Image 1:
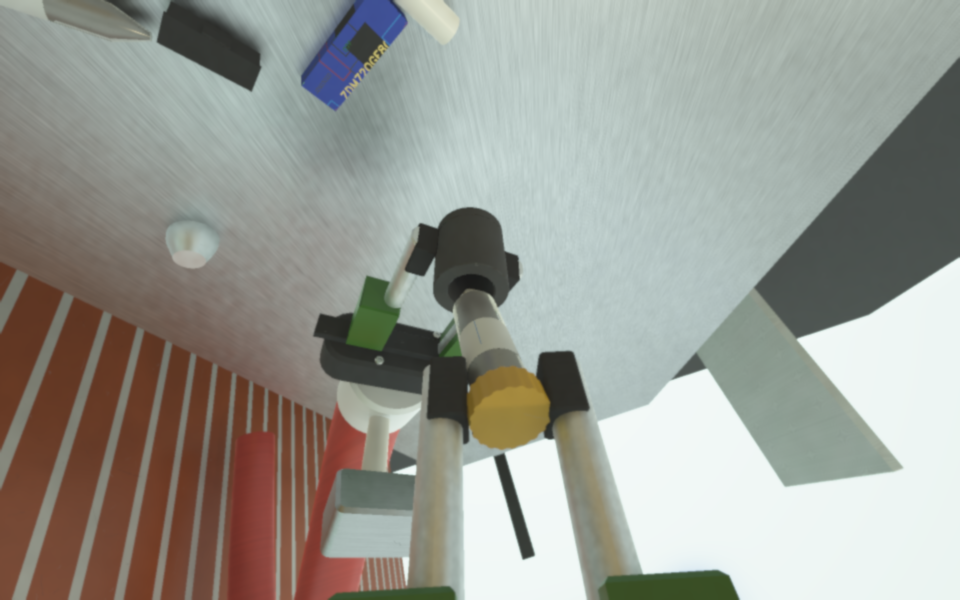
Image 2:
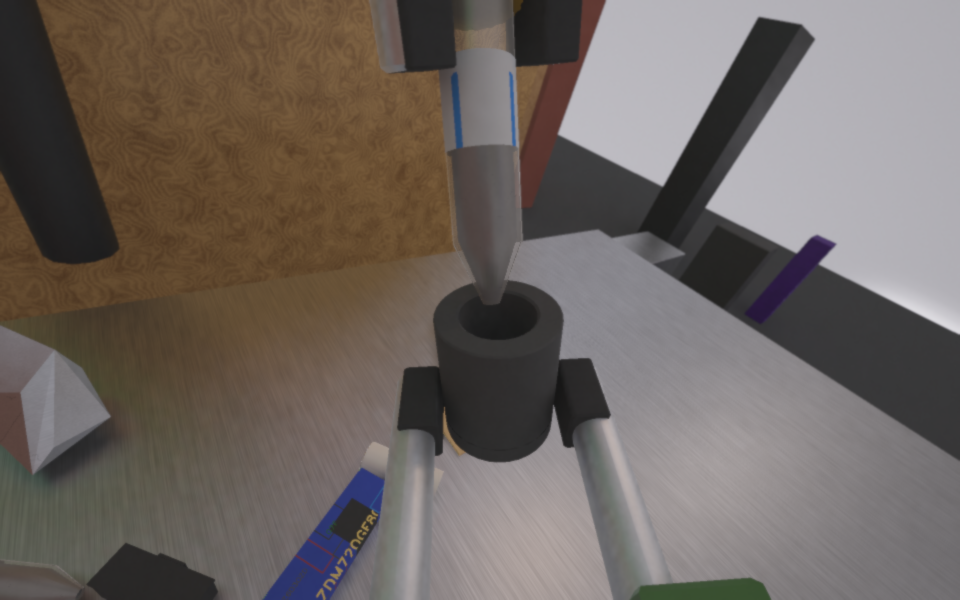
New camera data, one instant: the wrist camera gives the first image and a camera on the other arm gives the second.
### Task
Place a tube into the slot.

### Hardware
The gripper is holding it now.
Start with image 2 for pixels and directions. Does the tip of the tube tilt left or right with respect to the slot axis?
right

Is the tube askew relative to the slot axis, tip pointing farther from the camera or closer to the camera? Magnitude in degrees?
closer, 21°

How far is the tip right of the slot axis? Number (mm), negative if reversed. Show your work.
Tip at (491, 302), slot at (497, 312)
Gap along the axis ≈ 2.2 mm
Pushed straight in, it lands at (491, 310)
Its miss has a component of 6.3 px left
Scale that way ≈ 4.23 px/mm
Offset = 6.3 / 4.23 = 1.5 mm
Answer: -1.5

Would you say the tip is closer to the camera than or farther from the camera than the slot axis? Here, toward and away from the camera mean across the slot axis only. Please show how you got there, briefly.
Image 2: tip at (491, 302), slot at (497, 312)
Image 1: tip at (469, 293), slot at (471, 291)
Let g be the gap along the axis, d the offset away from image 2's camera, and s the offset to the right in image 2
s ≈ -1.5 mm
In image 2 it looks 2.3 mm out along the axis: 0.8 g + 0.59 d + 0.01 s = 2.3
In image 1 it looks 0.5 mm out along the axis: 0.72 g - 0.61 d + 0.34 s = 0.5
Solving: g = 2.2 mm, d = 0.9 mm
Answer: farther
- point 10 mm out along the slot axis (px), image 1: (471, 310)
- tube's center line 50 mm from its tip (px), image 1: (495, 372)
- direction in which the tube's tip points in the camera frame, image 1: [-0.17, -0.45, 0.88]
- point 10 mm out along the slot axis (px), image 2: (497, 276)
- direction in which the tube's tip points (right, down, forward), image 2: [0.07, 0.97, 0.23]
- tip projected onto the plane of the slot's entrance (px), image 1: (469, 289)

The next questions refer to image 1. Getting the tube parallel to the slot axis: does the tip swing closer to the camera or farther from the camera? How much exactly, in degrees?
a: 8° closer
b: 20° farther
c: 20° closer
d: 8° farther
c

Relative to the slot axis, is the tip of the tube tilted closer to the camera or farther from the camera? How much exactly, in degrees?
farther, 20°
